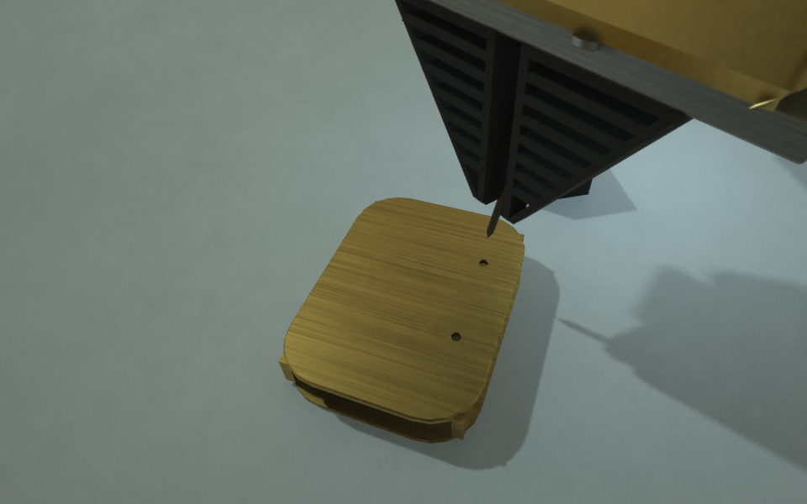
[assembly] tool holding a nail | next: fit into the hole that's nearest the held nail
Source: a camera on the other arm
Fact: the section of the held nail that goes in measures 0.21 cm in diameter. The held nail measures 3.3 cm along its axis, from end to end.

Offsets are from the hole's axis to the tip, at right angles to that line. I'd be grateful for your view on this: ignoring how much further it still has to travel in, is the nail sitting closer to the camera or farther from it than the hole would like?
farther
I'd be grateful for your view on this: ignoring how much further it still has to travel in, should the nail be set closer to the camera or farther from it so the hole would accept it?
closer
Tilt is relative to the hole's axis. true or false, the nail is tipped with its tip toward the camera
false
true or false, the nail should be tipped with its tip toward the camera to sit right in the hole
true
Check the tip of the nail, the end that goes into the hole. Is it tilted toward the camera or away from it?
Away from it
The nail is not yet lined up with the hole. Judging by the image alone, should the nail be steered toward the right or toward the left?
Toward the left
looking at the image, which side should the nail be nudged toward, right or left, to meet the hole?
left
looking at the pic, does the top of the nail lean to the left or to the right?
right
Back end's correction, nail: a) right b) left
b
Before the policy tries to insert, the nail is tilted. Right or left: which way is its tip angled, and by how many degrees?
Left, 9 degrees
